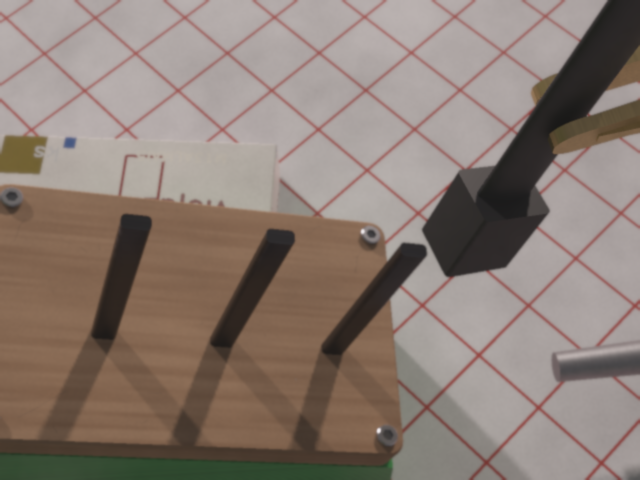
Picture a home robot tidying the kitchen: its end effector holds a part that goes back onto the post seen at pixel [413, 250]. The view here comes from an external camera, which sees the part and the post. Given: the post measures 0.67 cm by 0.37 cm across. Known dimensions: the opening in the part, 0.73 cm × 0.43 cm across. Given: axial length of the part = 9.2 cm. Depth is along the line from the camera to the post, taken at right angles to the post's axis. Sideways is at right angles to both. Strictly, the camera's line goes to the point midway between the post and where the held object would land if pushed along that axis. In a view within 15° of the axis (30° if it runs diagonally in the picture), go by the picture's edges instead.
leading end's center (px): (463, 248)
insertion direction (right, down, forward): [-0.29, 0.46, 0.84]
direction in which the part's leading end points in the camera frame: [-0.30, 0.58, 0.76]
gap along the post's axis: 23.3 mm
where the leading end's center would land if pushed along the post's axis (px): (421, 294)
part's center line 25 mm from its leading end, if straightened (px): (518, 188)
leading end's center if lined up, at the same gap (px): (454, 201)

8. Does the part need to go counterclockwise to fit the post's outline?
No

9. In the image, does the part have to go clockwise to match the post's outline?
Yes.

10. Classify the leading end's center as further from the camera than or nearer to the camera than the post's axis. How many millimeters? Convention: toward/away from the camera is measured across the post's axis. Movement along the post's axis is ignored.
8.0 mm nearer

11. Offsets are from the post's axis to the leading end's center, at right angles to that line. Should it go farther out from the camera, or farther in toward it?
Farther out from the camera, 8.0 mm.

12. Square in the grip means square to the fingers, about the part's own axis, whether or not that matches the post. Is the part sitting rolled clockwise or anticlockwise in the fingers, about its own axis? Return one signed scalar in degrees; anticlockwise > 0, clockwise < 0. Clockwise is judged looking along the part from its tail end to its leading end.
-1

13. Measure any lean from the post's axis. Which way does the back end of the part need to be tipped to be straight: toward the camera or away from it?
The back end needs to be tipped toward the camera.
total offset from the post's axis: 11.4 mm
